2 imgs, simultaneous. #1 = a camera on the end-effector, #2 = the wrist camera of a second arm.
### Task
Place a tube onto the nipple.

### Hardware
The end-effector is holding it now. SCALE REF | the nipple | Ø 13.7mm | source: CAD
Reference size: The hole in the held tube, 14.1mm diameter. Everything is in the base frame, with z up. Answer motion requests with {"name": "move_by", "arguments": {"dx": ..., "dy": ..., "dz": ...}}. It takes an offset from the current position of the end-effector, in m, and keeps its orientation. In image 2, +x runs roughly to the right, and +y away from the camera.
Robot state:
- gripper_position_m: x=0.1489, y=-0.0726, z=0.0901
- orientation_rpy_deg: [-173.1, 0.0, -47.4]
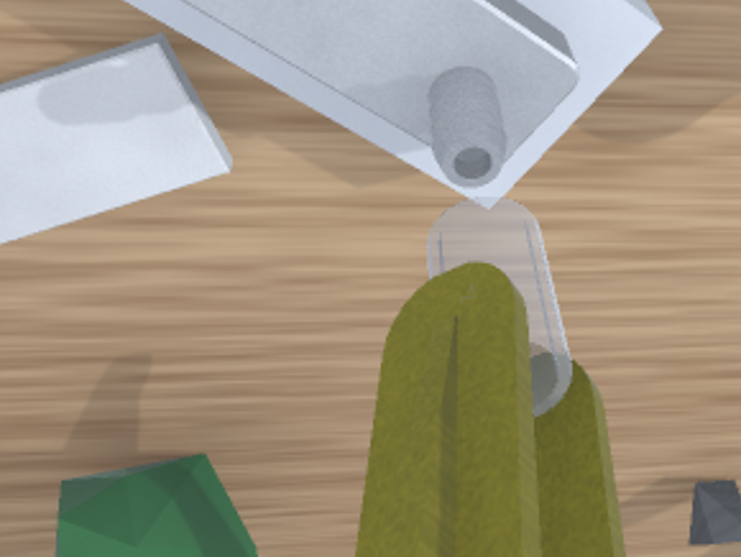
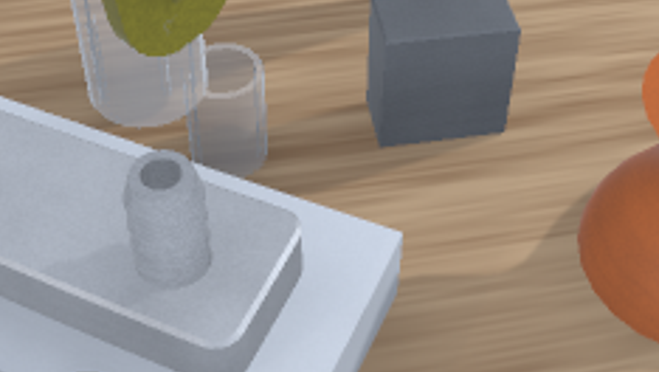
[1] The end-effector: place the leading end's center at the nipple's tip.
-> {"name": "move_by", "arguments": {"dx": 0.0000, "dy": 0.0000, "dz": -0.0192}}

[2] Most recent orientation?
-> [-173.1, 0.0, -47.4]
